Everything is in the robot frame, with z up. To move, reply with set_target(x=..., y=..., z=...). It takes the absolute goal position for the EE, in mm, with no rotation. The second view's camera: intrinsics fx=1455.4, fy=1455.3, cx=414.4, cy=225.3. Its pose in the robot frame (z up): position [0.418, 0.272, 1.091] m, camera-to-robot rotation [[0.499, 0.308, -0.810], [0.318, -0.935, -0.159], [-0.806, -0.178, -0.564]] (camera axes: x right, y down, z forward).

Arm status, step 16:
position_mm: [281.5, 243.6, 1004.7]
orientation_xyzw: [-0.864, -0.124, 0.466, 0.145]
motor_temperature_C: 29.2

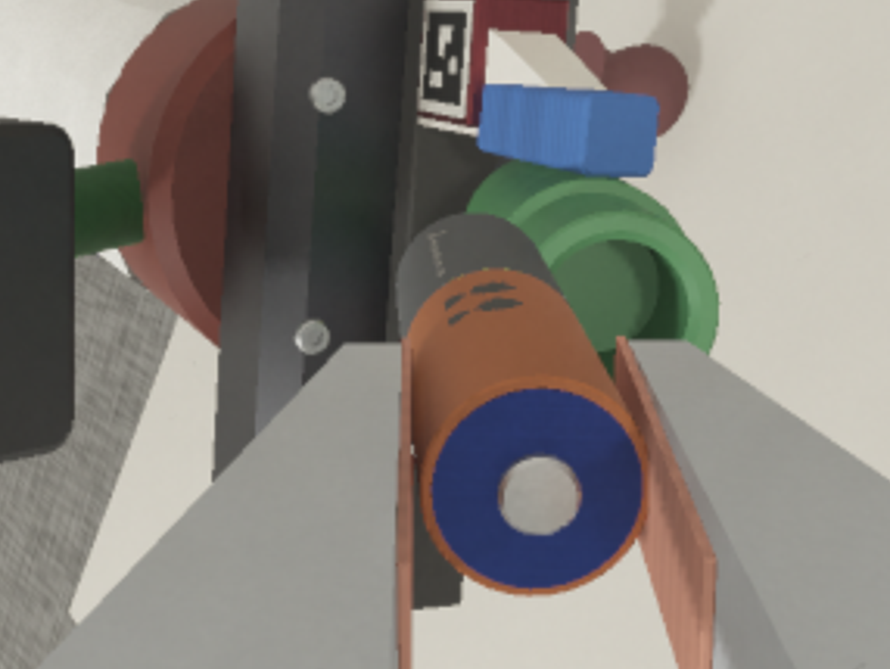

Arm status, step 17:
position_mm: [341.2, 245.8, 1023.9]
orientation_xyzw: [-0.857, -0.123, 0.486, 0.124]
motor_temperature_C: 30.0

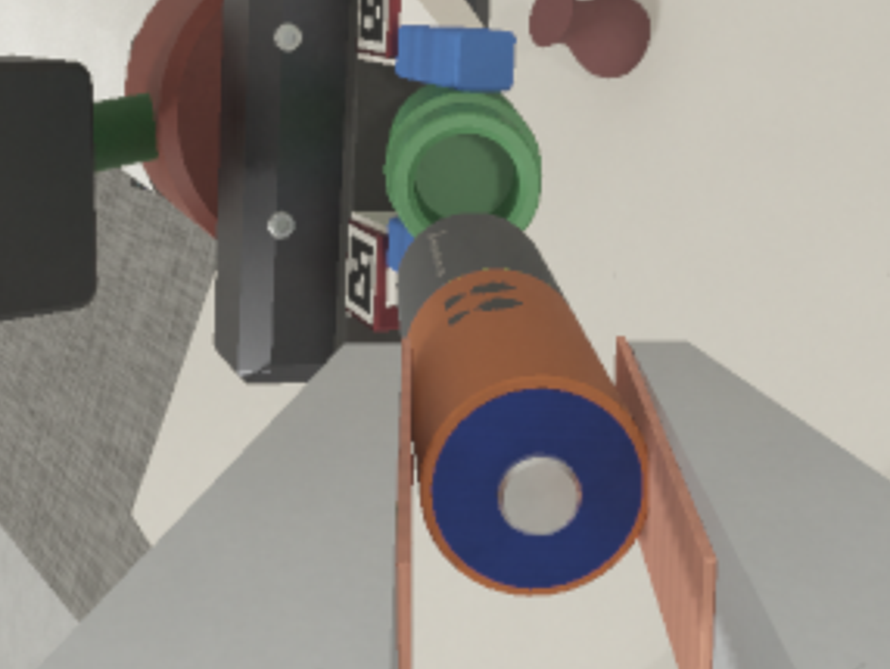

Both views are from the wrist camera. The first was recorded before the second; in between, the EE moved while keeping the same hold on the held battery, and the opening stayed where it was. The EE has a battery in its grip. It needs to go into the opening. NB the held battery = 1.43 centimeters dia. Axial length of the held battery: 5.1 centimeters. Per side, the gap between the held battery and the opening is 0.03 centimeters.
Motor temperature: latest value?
30.0 C

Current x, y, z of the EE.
[341.2, 245.8, 1023.9]
